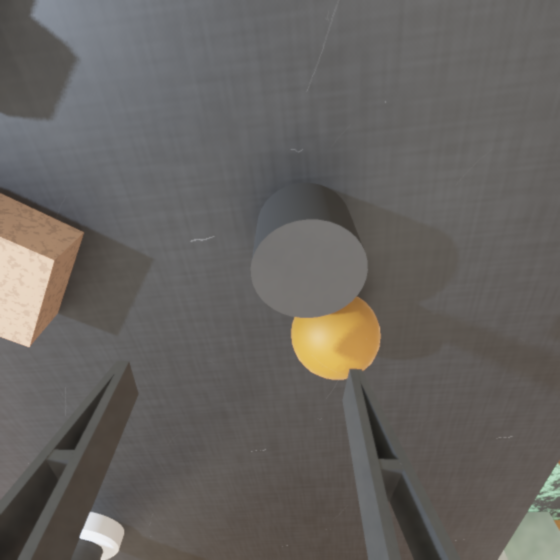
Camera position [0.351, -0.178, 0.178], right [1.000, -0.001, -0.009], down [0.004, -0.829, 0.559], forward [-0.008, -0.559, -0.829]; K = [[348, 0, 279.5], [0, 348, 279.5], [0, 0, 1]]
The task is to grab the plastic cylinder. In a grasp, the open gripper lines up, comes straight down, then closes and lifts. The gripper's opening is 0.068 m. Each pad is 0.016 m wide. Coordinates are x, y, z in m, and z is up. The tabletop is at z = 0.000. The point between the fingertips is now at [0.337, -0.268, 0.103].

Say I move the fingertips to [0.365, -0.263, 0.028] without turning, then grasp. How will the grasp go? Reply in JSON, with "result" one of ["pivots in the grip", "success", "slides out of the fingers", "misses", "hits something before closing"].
{"result": "success"}

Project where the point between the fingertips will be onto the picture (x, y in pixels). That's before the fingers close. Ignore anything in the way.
[311, 253]

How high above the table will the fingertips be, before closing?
0.028 m

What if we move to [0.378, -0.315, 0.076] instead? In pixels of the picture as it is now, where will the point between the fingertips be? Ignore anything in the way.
[340, 403]

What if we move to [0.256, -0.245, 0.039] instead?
[66, 230]

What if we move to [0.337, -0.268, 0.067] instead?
[249, 310]

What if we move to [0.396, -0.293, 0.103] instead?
[406, 429]

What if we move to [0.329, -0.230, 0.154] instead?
[126, 491]

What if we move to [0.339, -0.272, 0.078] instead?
[251, 336]

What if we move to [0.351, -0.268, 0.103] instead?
[283, 381]

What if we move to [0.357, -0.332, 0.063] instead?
[294, 403]
